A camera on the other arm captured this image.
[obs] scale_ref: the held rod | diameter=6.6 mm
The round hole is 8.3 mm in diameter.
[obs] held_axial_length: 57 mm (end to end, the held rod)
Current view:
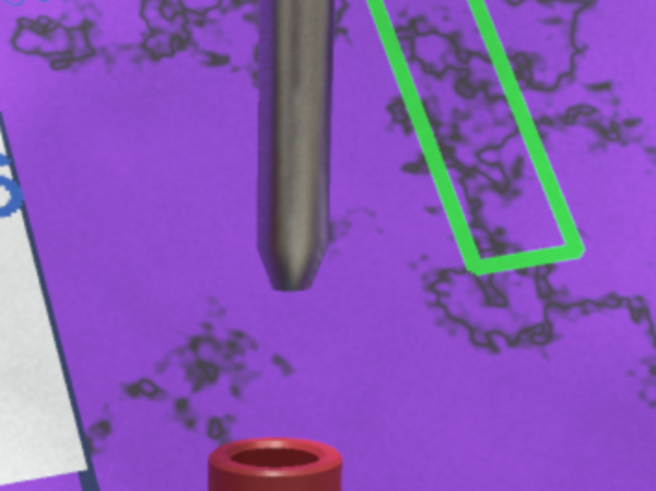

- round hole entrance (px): (274, 453)
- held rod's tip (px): (291, 288)
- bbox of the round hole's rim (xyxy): [231, 442, 319, 465]
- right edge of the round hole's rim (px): (319, 453)
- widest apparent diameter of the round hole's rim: 88 px
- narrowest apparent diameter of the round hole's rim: 24 px
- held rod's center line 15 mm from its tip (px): (294, 123)
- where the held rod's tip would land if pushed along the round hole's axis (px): (288, 445)
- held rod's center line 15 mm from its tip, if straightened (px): (294, 123)
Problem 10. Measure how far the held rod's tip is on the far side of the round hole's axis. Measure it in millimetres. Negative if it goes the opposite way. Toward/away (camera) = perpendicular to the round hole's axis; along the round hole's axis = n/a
3.0
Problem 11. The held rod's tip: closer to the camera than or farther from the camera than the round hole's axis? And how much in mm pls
3.0 mm farther
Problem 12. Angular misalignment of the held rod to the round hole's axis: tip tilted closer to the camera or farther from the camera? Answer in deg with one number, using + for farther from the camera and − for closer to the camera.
0
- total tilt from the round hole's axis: 0 deg
